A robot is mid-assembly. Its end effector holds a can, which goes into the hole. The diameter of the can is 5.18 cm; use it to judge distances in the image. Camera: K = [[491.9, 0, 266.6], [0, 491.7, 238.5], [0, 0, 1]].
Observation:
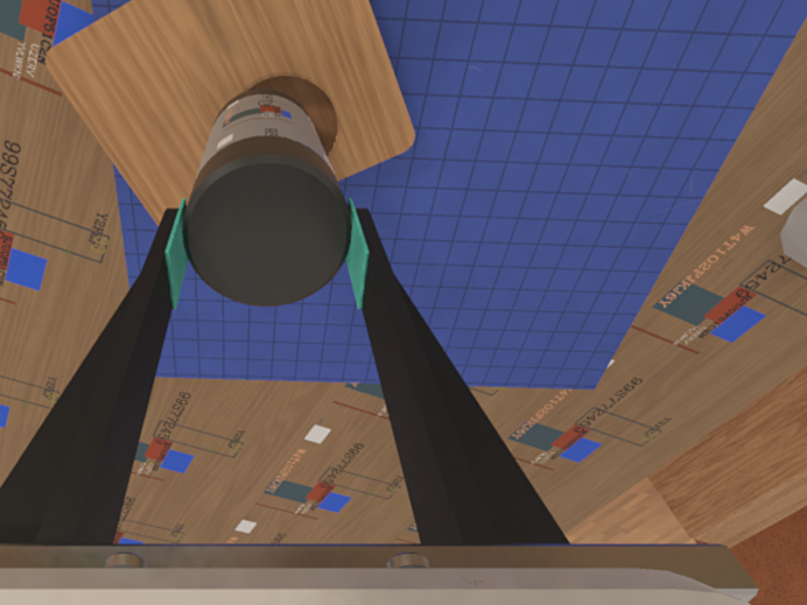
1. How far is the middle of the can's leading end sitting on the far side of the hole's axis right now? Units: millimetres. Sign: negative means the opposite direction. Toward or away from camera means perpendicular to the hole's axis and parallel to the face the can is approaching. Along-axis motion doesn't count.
0.5
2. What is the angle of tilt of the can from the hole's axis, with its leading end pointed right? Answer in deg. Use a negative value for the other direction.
-1.3
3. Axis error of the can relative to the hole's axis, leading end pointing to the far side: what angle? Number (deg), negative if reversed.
5.2
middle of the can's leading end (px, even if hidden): (263, 140)
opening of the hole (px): (284, 130)
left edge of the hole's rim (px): (231, 132)
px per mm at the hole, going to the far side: 1.8
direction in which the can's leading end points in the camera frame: [-0.02, -0.45, 0.89]
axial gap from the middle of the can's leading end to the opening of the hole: 12.5 mm
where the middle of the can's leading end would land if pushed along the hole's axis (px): (263, 132)
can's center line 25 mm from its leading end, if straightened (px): (262, 160)
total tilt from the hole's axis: 5.4°
